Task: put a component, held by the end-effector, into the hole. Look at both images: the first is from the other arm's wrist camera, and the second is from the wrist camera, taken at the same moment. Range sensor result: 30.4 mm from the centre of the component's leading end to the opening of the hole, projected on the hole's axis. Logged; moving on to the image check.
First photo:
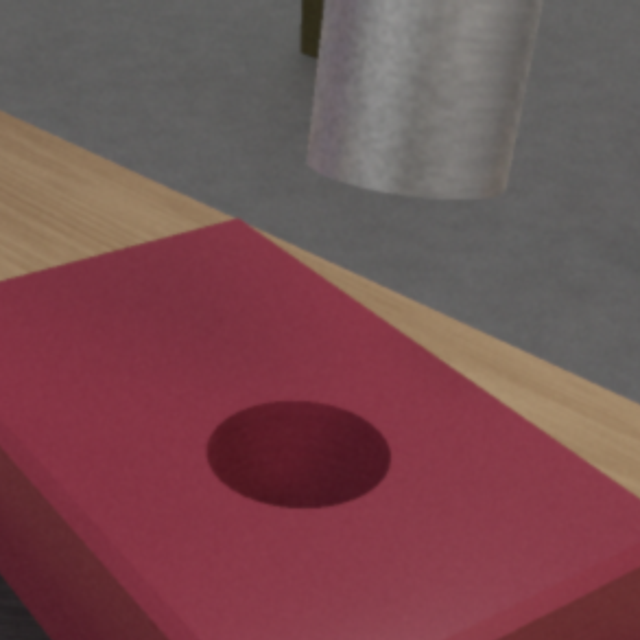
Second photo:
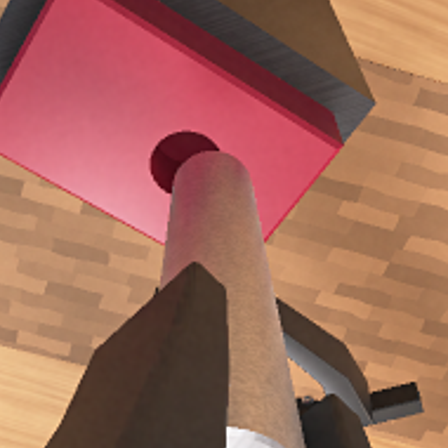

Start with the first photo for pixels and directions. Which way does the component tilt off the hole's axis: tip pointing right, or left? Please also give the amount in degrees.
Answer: Left, 3°

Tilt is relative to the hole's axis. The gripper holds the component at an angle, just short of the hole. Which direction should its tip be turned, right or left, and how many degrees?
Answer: Right, 3 degrees

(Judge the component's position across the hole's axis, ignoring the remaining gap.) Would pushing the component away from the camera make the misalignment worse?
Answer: Yes

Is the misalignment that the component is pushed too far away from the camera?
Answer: Yes

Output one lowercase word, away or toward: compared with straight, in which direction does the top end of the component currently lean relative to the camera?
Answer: away
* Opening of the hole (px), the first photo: (298, 451)
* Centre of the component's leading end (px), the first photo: (406, 173)
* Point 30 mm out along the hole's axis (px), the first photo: (311, 194)
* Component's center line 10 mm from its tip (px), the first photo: (423, 64)
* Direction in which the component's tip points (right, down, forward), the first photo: [-0.11, 0.85, 0.51]
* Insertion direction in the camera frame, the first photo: [-0.04, 0.74, 0.67]
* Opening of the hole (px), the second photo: (186, 165)
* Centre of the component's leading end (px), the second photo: (212, 190)
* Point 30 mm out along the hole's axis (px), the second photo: (184, 217)
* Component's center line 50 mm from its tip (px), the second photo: (214, 258)
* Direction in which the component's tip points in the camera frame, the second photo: [0.04, -0.34, 0.94]
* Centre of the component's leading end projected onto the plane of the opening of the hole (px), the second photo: (211, 139)
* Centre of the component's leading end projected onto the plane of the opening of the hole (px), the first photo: (379, 430)

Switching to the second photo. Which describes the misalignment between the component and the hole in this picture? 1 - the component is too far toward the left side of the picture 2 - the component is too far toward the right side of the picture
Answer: 2

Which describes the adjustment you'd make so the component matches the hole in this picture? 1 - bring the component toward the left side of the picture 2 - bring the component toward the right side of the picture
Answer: 1
